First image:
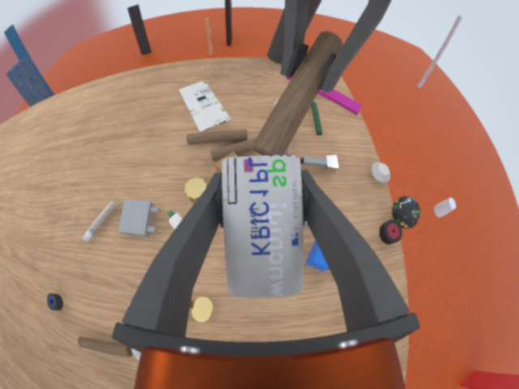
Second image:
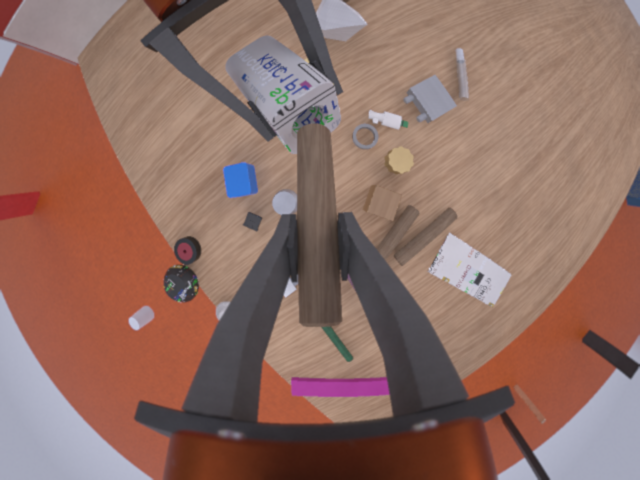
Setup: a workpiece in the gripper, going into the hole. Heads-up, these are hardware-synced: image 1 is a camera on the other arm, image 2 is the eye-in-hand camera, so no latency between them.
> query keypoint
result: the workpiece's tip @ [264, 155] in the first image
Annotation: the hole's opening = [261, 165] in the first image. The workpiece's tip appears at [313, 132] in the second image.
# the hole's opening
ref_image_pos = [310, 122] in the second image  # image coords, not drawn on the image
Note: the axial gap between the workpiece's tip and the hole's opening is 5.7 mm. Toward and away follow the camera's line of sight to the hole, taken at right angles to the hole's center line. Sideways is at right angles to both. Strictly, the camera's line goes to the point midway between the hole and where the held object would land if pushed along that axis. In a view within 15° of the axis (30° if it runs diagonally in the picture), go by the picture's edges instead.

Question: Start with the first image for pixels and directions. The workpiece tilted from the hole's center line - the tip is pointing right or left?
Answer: Left
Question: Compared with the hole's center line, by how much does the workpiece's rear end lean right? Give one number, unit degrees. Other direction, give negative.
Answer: 31
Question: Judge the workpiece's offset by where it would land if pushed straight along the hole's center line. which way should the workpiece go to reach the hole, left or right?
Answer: left
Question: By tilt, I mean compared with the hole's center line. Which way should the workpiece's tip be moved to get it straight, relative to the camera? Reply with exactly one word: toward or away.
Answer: toward
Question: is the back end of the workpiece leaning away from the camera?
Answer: no
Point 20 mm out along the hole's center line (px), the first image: [260, 131]
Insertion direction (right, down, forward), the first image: [0.03, 1.00, -0.06]
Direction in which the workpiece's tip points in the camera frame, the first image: [-0.49, 0.87, 0.06]
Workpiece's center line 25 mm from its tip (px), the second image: [315, 171]
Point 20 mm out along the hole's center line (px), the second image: [331, 146]
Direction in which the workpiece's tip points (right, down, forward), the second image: [-0.03, -0.96, 0.27]
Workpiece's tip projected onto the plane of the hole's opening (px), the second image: [308, 126]
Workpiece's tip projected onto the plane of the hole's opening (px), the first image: [265, 165]
